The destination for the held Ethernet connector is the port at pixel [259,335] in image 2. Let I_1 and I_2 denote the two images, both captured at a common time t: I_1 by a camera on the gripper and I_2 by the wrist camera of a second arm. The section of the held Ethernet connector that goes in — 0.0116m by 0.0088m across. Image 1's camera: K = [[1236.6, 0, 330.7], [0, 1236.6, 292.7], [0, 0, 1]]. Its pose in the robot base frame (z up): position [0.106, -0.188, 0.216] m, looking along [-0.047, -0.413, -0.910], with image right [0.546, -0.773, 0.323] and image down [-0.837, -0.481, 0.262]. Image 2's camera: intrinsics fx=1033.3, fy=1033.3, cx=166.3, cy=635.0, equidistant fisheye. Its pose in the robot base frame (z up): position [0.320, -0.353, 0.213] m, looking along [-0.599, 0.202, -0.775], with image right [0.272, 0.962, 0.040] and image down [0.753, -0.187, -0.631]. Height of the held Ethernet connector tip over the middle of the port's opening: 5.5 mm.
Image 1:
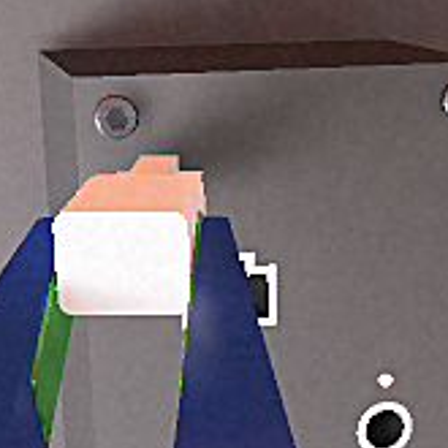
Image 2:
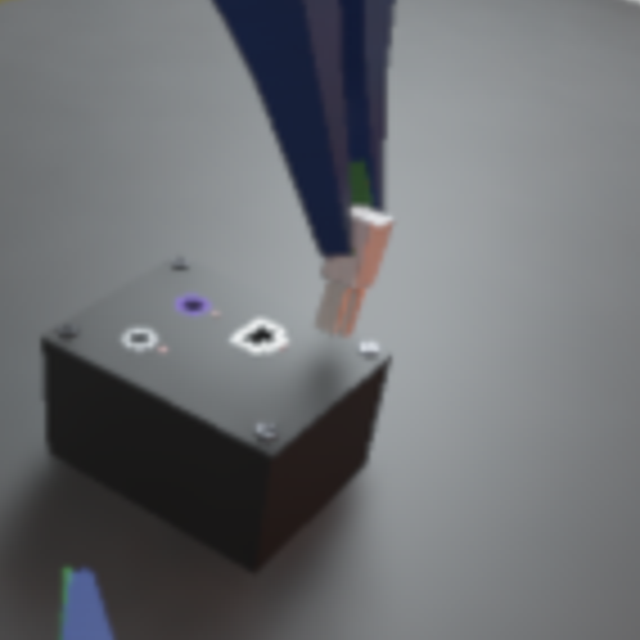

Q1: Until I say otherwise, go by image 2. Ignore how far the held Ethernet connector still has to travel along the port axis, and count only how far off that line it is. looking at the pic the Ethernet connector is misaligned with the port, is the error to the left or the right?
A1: to the right
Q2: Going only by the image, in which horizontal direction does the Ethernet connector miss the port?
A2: Rightward
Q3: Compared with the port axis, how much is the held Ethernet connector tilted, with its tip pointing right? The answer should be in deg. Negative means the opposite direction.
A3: -8
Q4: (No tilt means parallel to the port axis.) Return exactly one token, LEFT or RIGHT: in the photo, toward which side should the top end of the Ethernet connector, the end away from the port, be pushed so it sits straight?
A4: LEFT
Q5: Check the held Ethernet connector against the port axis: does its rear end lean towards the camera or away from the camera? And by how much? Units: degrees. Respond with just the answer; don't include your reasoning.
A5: away, 17°
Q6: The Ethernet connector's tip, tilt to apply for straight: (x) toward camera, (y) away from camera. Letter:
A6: y
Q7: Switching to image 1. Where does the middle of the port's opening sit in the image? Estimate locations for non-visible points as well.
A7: (229, 298)
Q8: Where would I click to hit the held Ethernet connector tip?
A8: (161, 194)
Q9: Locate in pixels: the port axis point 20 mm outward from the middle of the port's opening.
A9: (267, 338)
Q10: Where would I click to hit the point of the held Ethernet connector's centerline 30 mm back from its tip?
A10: (129, 251)
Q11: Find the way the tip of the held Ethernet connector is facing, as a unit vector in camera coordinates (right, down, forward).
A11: [-0.01, -0.29, 0.96]
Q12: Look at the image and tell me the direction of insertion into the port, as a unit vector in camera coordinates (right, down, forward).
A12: [-0.32, -0.26, 0.91]
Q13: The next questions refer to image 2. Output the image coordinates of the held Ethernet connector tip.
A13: (331, 329)
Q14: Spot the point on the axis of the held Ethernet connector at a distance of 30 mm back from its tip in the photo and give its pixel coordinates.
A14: (361, 232)
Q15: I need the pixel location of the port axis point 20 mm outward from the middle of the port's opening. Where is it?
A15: (265, 277)
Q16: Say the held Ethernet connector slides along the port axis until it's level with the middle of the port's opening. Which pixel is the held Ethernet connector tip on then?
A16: (329, 344)
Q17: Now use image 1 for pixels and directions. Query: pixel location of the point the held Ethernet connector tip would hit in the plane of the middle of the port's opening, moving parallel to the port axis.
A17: (153, 187)
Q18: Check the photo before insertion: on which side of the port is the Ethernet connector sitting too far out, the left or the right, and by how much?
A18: The left, 11 mm
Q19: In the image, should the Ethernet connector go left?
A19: No
